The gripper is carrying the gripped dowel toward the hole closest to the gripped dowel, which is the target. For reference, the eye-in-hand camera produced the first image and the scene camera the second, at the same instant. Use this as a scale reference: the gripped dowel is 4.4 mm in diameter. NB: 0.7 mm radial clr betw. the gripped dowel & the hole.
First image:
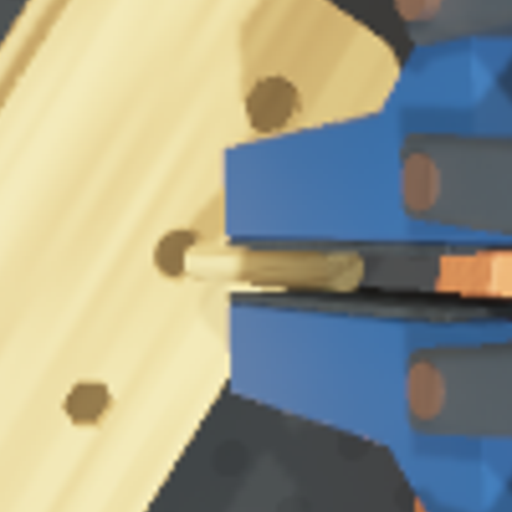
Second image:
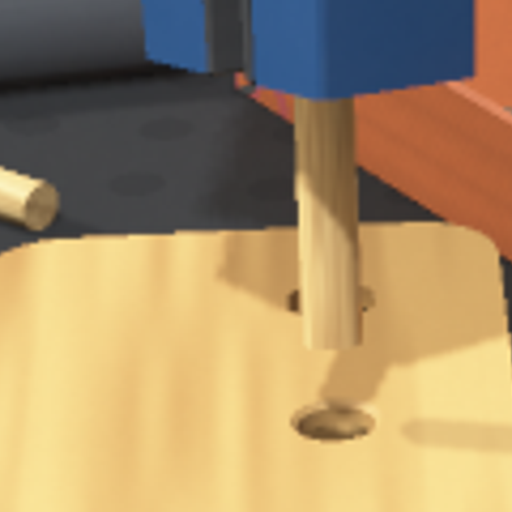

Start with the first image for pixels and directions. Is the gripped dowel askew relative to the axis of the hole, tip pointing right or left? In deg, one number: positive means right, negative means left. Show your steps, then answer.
Tip at (201, 262)
30 mm back along its center line: (341, 269)
If it were straight, that would be at (306, 329)
The difference has a component of 38.7 px right
At about 9.41 px/mm, that's 38.7 / 9.41 = 4.1 mm
Its rear end leans asin(4.1 / 30) = 8° that way, so its tip points left
=> -8

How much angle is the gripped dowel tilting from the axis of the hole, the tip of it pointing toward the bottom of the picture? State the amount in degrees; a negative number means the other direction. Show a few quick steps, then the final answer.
Tip at (201, 262)
30 mm back along its center line: (341, 269)
If it were straight, that would be at (306, 329)
The difference has a component of 54.3 px toward the top of the picture
At about 9.89 px/mm, that's 54.3 / 9.89 = 5.5 mm
Its rear end leans asin(5.5 / 30) = 11° that way, so its tip points toward the bottom of the picture
=> 11

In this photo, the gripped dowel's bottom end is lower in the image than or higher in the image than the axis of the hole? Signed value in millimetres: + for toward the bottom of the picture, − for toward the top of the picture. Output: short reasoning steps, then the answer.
Tip at (201, 262), hole at (180, 255)
Gap along the axis ≈ 6.1 mm
Pushed straight in, it lands at (183, 250)
Its miss has a component of 4.0 px toward the top of the picture
Scale that way ≈ 8.3 px/mm
Offset = 4.0 / 8.3 = 0.5 mm
=> -0.5
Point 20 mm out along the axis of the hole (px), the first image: (243, 295)
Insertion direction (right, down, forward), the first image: [-0.37, -0.16, 0.92]
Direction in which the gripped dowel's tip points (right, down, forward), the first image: [-0.49, 0.04, 0.87]
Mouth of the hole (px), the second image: (336, 419)
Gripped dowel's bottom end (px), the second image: (332, 343)
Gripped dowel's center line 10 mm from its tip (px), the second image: (328, 212)
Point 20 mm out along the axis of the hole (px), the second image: (325, 177)
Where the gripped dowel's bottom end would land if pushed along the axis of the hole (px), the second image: (336, 416)

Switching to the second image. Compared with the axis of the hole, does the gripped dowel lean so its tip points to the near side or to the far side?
Near side

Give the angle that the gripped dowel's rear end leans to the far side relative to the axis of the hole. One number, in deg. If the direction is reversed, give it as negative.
13
